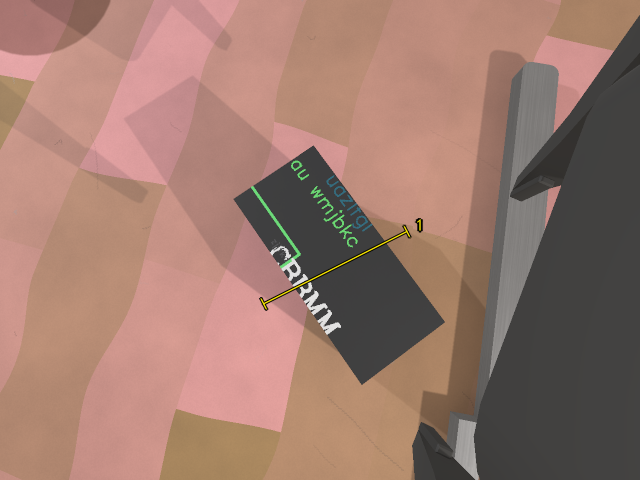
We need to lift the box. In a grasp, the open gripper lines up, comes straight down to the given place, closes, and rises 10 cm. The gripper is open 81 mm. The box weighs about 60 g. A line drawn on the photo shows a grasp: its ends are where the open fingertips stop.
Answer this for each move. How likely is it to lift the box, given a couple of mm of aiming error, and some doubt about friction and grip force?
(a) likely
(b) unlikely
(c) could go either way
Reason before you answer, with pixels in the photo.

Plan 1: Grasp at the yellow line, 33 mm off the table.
Open fingertips: (263, 303) and (406, 231)
Way in: clear.
The fingers overlap it by 20 mm from their tips.
Width at the pads: 45 mm
Once gripped, the pads press on it about 10° from head-on.
Weight: about 60 g
Center of mass: (334, 264), 2 mm horizontally from the middle of where it's gripped
The pads can hold that.
Answer: a
